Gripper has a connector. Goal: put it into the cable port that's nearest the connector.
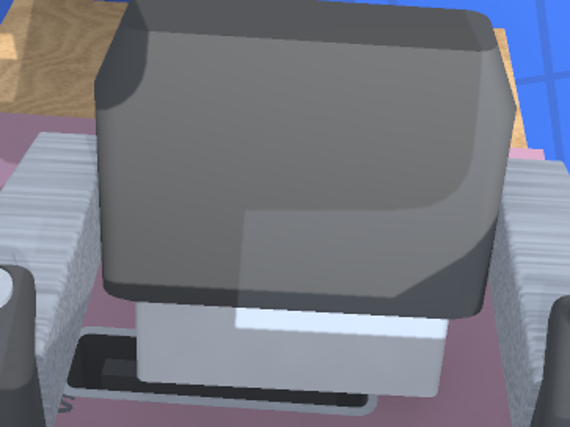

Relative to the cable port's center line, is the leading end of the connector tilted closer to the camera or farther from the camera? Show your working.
Leading end at (288, 367)
30 mm back along its center line: (304, 123)
If it were straight, that would be at (301, 150)
The difference has a component of 29.7 px farther from the camera
At about 7.06 px/mm, that's 29.7 / 7.06 = 4.2 mm
Its tail end leans asin(4.2 / 30) = 8° that way, so its leading end points closer to the camera
Answer: Closer
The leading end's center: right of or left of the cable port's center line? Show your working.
Leading end at (288, 367), cable port at (220, 369)
Gap along the axis ≈ 0.7 mm
Pushed straight in, it lands at (288, 371)
Its miss has a component of 68.3 px right
Scale that way ≈ 9.46 px/mm
Offset = 68.3 / 9.46 = 7.2 mm
Answer: Right
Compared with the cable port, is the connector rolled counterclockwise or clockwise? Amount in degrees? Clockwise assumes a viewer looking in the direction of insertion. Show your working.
Across its leading end, its midline runs from (141, 358) to (435, 375)
Matched to the cable port, that would run from (142, 356) to (435, 377)
So it's rolled about 1° counterclockwise
Answer: 1° counterclockwise
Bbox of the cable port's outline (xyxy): [64, 332, 368, 408]
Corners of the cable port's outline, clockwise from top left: (80, 332), (368, 352), (368, 408), (64, 387)
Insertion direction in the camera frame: [-0.06, 0.82, 0.57]
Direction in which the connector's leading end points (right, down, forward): [-0.06, 0.89, 0.45]
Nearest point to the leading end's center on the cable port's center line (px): (220, 365)
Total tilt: 8°
